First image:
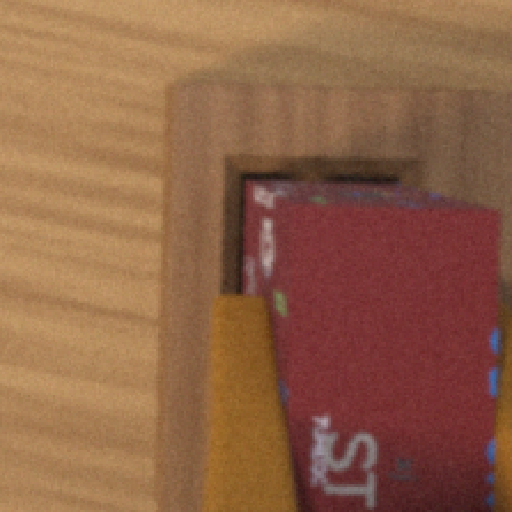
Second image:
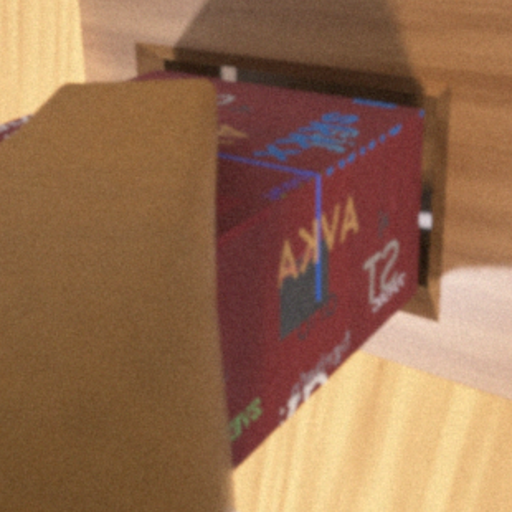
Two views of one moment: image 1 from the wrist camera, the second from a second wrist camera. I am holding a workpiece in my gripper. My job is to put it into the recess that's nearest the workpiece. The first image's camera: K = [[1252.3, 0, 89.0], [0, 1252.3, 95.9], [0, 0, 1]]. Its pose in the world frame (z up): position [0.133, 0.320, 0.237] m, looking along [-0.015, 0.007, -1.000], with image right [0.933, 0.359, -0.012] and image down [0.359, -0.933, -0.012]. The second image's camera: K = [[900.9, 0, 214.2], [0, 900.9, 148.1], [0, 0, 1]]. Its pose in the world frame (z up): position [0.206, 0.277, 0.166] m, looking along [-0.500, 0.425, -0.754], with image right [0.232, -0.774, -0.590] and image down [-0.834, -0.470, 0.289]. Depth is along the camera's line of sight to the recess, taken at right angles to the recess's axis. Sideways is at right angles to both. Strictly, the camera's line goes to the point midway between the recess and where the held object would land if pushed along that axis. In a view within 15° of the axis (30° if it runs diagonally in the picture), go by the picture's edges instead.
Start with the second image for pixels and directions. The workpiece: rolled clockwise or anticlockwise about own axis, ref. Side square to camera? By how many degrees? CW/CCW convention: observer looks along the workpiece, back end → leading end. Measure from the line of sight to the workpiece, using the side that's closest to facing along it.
Clockwise, 36 degrees
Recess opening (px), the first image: (320,309)
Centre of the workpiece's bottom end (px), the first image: (320,313)
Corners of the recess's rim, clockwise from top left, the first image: (242,172), (405,177), (398,447), (234,442)
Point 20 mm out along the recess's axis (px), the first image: (357,343)
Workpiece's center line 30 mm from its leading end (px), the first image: (379,369)
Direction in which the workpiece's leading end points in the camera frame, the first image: [0.01, 0.01, 1.00]
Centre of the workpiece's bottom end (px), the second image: (278,174)
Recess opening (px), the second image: (276,172)
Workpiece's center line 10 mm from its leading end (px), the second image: (216,210)
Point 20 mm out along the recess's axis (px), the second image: (138,251)
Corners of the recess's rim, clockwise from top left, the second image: (150,62), (426,102), (418,296), (161,225)
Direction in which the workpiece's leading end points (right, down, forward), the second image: [0.59, -0.29, 0.75]
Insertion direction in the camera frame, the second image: [0.59, -0.29, 0.75]
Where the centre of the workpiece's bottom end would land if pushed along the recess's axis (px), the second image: (279,173)
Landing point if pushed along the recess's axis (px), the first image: (319,313)
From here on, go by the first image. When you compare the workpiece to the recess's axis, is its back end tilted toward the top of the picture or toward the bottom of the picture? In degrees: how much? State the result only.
0 degrees
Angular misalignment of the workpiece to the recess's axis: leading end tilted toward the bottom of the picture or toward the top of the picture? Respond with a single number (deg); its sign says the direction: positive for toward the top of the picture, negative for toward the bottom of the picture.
0
